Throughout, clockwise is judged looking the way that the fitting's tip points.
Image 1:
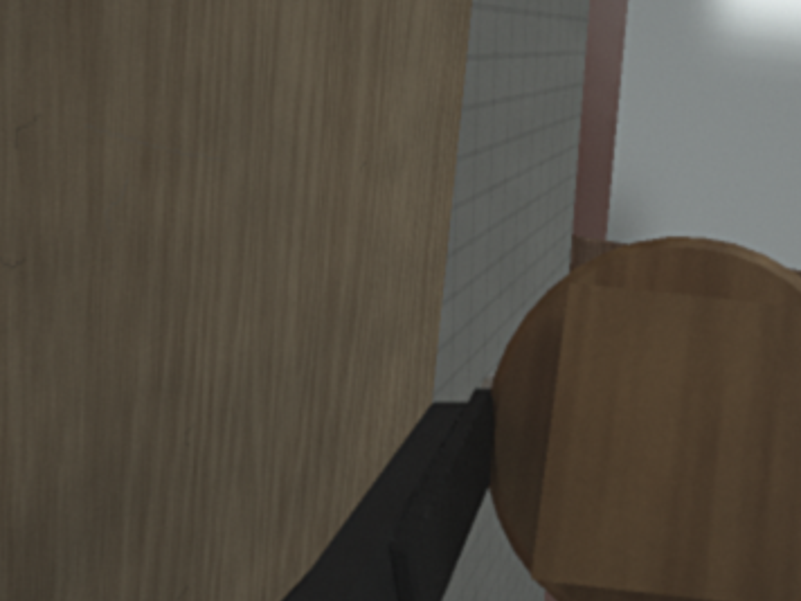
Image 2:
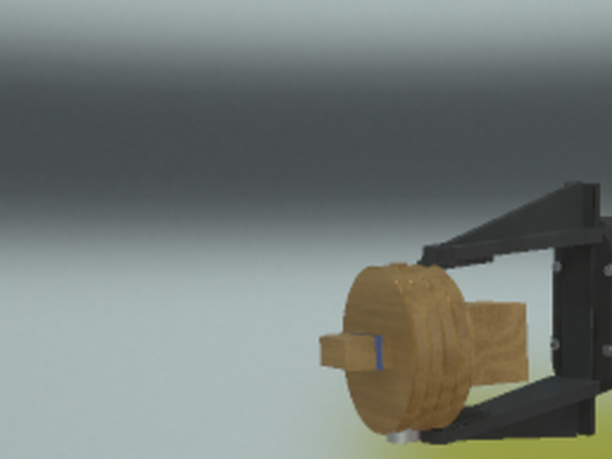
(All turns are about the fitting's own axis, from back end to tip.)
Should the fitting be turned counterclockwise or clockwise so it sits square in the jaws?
Counterclockwise
